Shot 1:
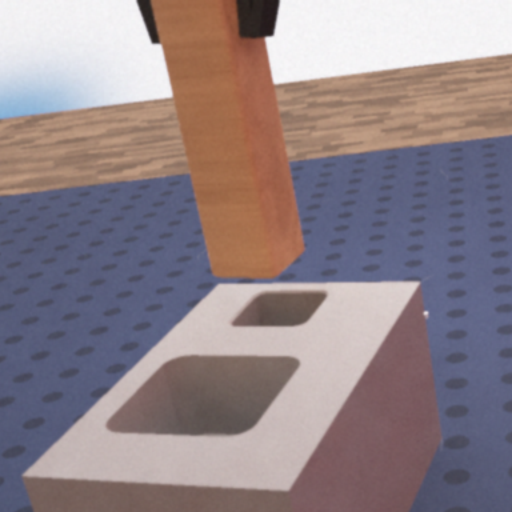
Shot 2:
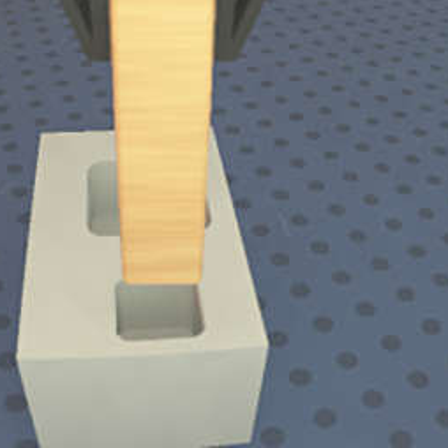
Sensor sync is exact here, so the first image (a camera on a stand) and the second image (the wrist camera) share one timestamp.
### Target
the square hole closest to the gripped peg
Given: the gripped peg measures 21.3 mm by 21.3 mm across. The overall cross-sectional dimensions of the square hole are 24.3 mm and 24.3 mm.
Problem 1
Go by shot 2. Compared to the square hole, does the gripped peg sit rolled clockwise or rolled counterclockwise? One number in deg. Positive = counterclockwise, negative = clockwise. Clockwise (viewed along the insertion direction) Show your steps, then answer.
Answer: Across its bottom, its midline runs from (127, 258) to (196, 258)
Matched to the square hole, that would run from (127, 260) to (196, 256)
So it's rolled about 5° clockwise
=> -5

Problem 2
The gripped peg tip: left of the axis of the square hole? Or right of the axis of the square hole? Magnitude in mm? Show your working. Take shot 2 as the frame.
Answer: Bottom at (162, 258), square hole at (157, 305)
Gap along the axis ≈ 15.6 mm
Pushed straight in, it lands at (162, 295)
Its miss has a component of 4.4 px right
Scale that way ≈ 3.46 px/mm
Offset = 4.4 / 3.46 = 1.3 mm
=> 1.3 mm right

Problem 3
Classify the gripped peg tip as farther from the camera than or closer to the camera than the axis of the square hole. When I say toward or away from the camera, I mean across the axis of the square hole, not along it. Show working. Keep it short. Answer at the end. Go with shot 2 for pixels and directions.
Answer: Shot 2: bottom at (162, 258), square hole at (157, 305)
Shot 1: bottom at (260, 265), square hole at (279, 307)
Let g be the gap along the axis, d the offset away from shot 2's camera, and s the offset to the right in shot 2
s ≈ 1.3 mm
In shot 2 it looks 13.2 mm out along the axis: 0.66 g + 0.76 d = 13.2
In shot 1 it looks 13.3 mm out along the axis: 0.92 g - 0.33 d + 0.2 s = 13.3
Solving: g = 15.6 mm, d = 3.9 mm
=> Farther
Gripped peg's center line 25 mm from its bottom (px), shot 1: (243, 183)
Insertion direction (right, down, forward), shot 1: [0.14, 0.90, 0.41]
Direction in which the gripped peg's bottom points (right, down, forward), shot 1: [0.14, 0.90, 0.41]
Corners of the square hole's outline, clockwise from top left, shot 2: (114, 277), (194, 273), (205, 334), (117, 340)
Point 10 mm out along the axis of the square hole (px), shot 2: (157, 282)
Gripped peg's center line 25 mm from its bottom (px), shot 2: (162, 189)
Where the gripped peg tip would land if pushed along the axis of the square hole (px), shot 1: (269, 313)

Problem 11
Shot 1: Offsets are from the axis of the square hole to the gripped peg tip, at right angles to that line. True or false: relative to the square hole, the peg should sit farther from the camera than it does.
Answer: True

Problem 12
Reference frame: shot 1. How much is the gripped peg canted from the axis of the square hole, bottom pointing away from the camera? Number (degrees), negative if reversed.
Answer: 0
